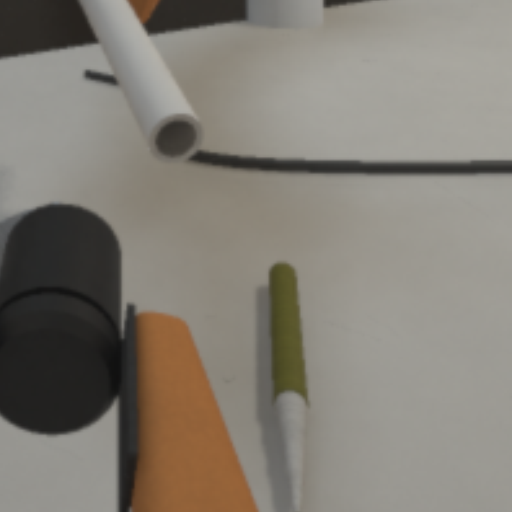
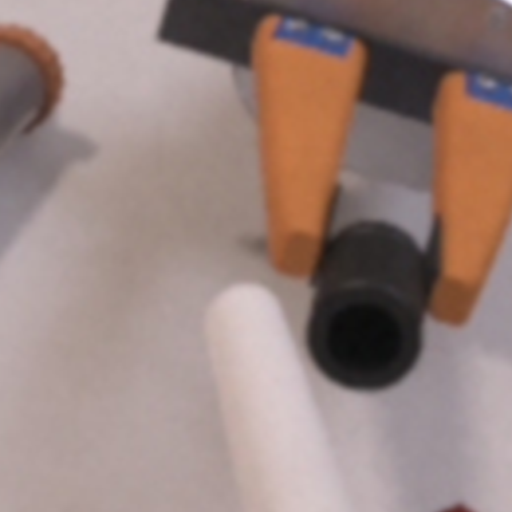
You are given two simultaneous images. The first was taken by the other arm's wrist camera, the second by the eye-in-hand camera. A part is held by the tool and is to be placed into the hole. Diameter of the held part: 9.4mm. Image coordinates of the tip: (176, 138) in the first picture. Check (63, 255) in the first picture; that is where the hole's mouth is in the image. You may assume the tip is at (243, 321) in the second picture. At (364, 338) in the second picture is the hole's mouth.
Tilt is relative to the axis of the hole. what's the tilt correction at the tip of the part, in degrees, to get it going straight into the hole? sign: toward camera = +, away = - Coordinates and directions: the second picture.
+4.8°

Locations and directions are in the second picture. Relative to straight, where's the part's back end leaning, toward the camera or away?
It's leaning toward the camera.

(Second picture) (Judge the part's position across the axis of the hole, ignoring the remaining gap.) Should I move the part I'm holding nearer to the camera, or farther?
I should move it farther.

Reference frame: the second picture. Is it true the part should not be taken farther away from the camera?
No

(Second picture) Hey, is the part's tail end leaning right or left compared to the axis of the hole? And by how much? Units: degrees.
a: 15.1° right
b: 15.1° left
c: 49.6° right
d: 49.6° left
a
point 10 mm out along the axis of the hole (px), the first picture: (67, 216)
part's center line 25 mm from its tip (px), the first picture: (136, 64)
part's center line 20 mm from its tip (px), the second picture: (266, 403)
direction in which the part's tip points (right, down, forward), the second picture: [-0.23, -0.14, 0.96]
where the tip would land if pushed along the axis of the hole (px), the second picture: (269, 247)
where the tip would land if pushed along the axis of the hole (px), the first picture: (186, 213)
